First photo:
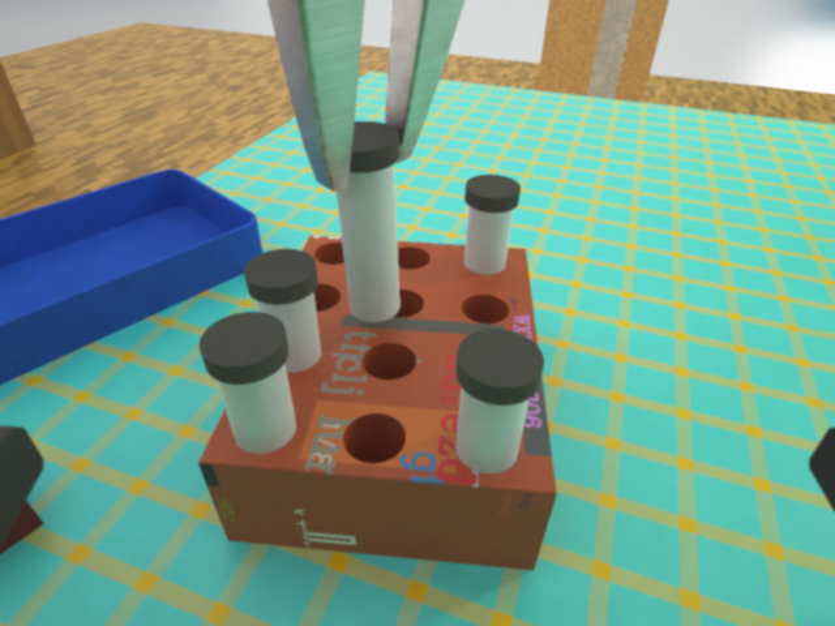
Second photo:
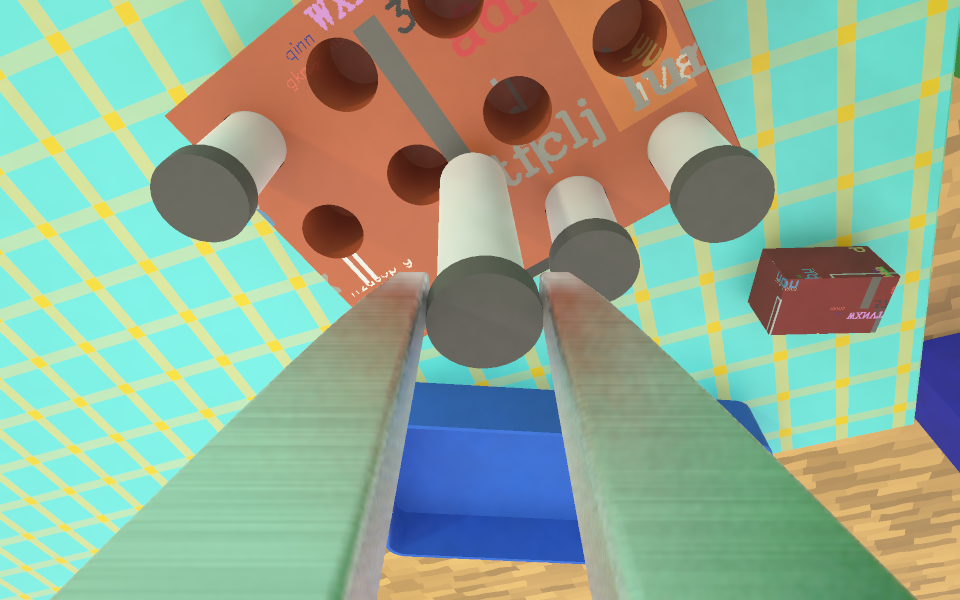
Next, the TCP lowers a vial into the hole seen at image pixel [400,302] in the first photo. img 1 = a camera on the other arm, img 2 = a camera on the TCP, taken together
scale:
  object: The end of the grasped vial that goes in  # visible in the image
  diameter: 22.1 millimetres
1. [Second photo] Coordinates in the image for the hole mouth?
(419, 175)
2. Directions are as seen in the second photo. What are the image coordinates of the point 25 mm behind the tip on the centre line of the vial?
(475, 216)
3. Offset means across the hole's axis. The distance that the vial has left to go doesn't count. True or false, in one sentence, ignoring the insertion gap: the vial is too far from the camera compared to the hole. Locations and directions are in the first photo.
False, it is not too far from the camera.
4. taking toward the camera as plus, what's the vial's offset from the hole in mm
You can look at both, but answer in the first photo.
+14.8 mm
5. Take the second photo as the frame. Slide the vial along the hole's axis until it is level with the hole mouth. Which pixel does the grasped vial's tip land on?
(473, 172)
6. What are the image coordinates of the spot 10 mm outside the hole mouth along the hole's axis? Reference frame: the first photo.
(400, 285)
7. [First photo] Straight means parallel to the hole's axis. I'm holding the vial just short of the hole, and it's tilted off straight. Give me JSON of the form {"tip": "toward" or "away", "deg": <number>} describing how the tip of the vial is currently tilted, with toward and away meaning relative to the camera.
{"tip": "away", "deg": 3}
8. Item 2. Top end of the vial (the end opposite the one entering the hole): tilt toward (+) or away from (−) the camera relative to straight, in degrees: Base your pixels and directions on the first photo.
3°
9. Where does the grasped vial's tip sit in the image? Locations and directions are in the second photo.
(472, 183)
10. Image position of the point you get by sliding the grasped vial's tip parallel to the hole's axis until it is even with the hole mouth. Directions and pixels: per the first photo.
(375, 323)
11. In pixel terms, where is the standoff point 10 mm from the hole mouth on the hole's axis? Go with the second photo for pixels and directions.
(416, 187)
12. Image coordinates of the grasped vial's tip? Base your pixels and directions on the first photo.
(375, 307)
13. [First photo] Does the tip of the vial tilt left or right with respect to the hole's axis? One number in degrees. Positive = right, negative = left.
2
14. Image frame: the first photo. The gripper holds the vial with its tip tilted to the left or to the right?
The tip is tilted to the right.
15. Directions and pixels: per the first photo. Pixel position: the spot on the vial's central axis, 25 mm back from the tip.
(371, 261)
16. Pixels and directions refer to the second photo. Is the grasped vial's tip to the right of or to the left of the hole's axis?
right
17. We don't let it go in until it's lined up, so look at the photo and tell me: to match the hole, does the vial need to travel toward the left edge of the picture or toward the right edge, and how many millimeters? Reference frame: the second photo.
Toward the left edge, 18.4 mm
